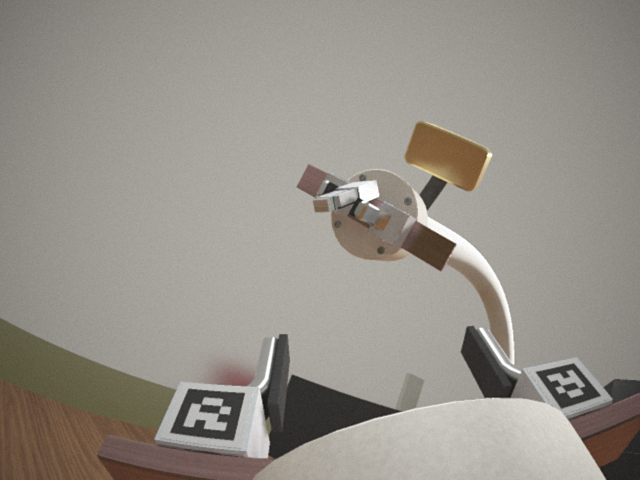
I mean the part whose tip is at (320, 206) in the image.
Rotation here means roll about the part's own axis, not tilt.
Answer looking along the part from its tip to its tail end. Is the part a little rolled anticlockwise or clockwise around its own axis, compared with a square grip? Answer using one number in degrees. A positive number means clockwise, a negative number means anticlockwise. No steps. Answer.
-30

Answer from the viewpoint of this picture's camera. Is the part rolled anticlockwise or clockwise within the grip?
Anticlockwise

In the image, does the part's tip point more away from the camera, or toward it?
Toward

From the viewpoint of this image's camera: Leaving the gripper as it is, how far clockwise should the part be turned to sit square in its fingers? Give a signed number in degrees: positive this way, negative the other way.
+30
